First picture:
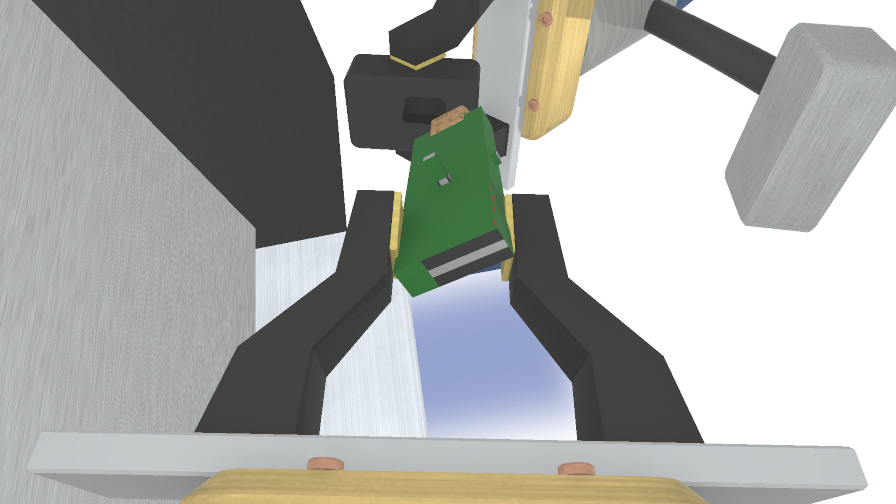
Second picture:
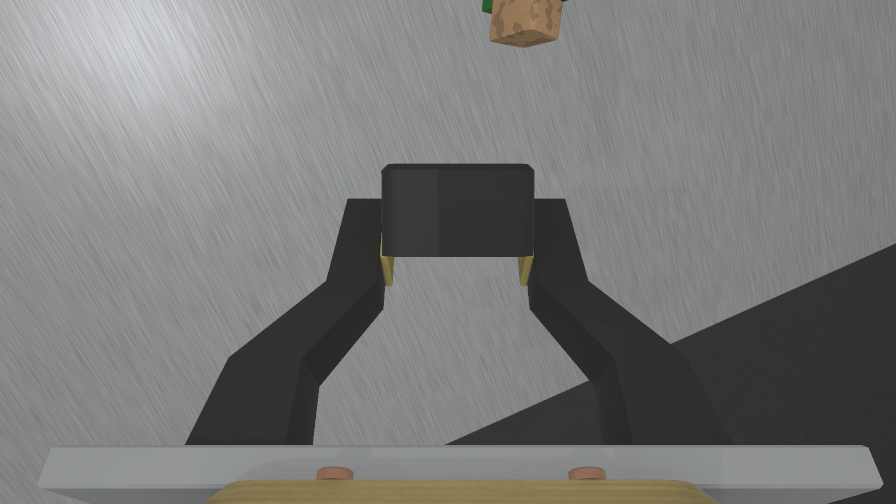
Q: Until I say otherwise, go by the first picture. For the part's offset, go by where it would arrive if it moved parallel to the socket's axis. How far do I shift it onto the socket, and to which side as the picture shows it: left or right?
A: 8.9 mm to the left
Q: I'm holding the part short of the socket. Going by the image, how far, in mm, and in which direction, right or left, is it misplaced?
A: 8.9 mm, right
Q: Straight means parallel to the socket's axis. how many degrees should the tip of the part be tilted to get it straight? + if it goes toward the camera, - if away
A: +6.1°
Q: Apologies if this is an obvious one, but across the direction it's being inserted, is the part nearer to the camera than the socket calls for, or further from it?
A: nearer
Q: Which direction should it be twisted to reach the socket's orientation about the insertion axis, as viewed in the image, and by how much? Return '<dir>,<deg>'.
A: clockwise,30.1
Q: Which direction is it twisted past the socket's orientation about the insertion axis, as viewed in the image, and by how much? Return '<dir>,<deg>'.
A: counterclockwise,30.1
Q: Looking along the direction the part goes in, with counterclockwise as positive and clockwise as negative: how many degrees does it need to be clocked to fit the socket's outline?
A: -30.1°
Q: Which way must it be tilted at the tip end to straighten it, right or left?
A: right
